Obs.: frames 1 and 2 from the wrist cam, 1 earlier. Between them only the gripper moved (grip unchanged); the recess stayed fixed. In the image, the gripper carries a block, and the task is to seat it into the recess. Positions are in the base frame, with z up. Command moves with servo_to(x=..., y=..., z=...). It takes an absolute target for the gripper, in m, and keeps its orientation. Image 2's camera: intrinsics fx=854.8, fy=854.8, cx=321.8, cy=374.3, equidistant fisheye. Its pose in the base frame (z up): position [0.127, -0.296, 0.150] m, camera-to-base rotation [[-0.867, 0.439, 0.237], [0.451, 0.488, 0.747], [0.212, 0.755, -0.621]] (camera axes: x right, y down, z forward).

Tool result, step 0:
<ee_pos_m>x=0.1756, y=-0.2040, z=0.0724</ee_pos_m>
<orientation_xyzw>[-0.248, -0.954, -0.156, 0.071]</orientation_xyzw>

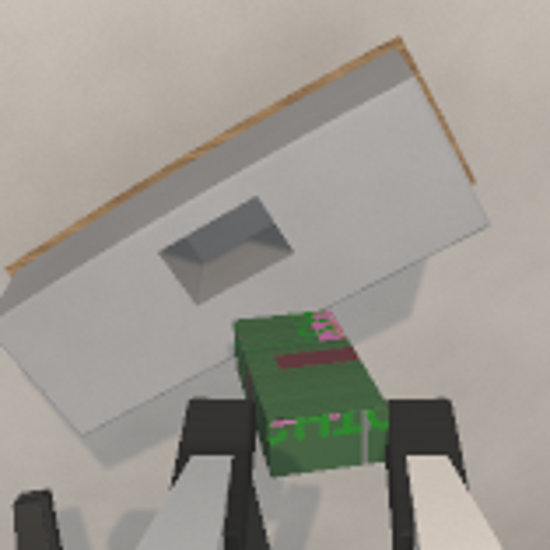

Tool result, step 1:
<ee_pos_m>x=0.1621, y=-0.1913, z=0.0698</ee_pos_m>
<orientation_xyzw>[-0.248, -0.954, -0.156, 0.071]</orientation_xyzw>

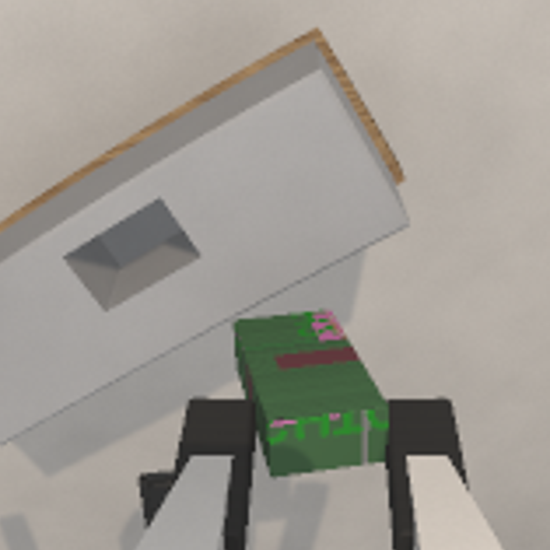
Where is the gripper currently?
x=0.1621, y=-0.1913, z=0.0698

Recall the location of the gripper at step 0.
x=0.1756, y=-0.2040, z=0.0724

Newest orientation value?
[-0.248, -0.954, -0.156, 0.071]
